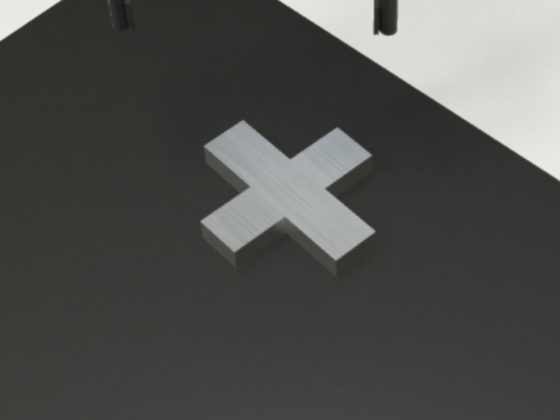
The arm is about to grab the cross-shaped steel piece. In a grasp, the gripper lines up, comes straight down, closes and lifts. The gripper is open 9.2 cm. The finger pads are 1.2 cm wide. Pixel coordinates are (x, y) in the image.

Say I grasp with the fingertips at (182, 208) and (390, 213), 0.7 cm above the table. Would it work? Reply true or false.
true
